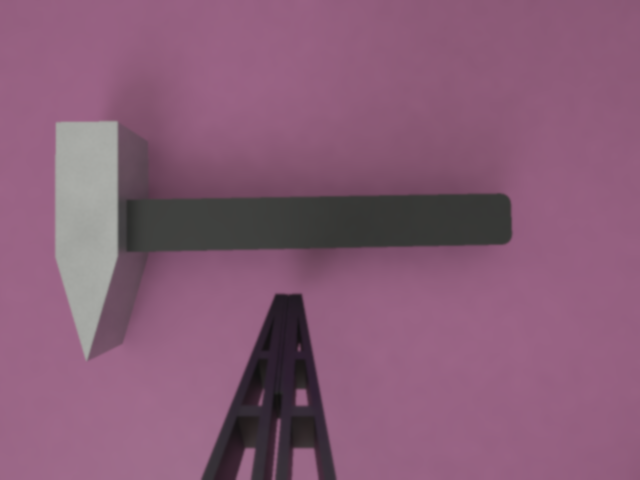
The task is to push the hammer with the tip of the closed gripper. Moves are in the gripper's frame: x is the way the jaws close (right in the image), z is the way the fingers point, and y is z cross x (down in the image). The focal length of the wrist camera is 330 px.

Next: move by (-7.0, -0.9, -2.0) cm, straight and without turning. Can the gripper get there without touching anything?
Yes

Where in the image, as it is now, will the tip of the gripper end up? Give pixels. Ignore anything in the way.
(69, 331)

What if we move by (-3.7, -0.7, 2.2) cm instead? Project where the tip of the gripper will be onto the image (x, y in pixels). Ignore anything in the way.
(207, 259)

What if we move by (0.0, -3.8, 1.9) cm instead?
(288, 198)

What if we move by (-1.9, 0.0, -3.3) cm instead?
(223, 383)
